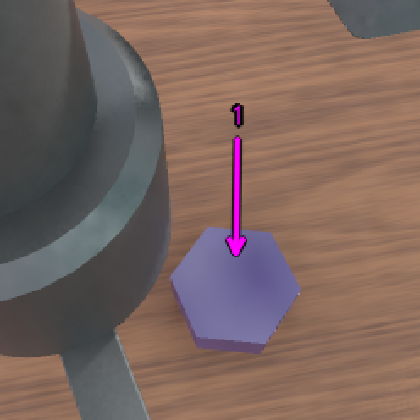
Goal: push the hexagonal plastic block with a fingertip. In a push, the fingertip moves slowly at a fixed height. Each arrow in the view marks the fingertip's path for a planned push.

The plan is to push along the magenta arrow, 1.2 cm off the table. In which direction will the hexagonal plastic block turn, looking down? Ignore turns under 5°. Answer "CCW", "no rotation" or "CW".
no rotation
